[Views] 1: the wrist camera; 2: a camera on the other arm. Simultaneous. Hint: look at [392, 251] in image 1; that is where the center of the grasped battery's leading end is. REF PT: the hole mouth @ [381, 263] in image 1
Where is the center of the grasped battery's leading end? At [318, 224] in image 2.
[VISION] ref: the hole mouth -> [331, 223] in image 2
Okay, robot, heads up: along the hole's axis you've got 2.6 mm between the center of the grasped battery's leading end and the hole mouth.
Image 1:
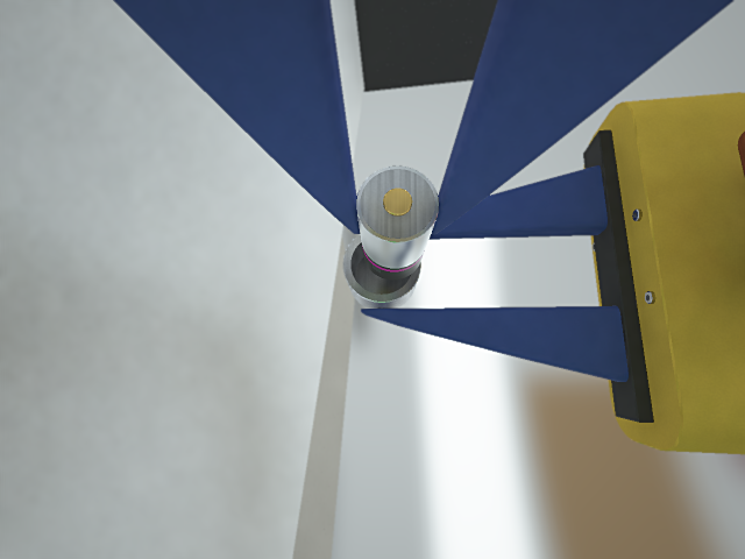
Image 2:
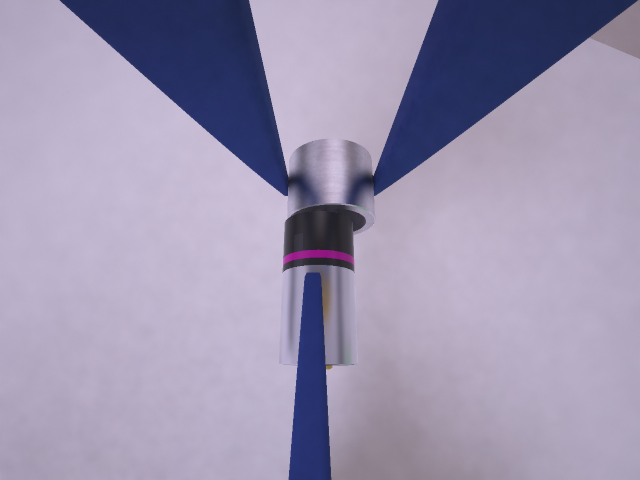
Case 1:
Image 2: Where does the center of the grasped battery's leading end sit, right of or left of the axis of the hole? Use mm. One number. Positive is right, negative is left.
-4.8
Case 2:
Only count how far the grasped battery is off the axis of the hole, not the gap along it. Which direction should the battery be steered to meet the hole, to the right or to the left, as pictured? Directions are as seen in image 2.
It should be steered to the right.
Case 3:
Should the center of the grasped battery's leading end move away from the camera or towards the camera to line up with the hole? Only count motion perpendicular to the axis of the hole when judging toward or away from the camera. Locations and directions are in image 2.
away
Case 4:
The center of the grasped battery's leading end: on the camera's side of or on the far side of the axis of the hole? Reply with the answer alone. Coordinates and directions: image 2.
camera's side
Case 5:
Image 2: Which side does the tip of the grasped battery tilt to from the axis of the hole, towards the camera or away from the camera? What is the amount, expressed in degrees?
away, 1 deg
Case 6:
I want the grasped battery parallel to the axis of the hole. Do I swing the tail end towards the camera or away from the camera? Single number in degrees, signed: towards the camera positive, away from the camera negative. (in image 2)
-1
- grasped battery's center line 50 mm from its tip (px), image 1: [397, 202]
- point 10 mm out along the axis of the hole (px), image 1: [381, 257]
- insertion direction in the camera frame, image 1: [0.03, 0.23, 0.97]
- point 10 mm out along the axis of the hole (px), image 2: [331, 246]
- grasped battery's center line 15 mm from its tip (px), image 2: [318, 262]
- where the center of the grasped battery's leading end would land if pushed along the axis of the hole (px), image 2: [318, 218]
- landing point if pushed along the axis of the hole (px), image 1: [392, 253]
